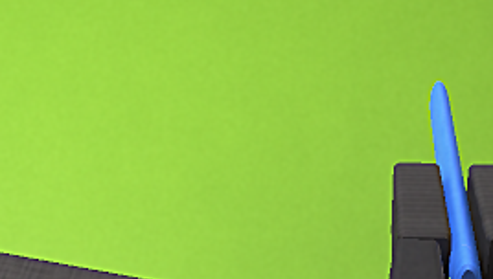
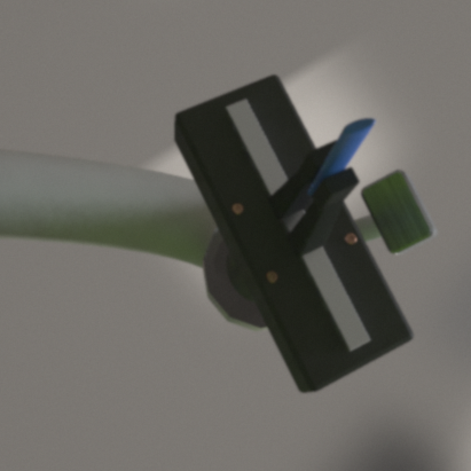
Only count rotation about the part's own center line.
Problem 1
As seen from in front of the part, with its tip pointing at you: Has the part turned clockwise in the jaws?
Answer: Yes
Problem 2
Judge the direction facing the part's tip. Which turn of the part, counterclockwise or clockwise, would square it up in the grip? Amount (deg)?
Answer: 6 deg counterclockwise
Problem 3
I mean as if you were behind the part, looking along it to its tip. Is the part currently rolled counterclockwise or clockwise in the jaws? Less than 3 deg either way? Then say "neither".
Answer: Counterclockwise
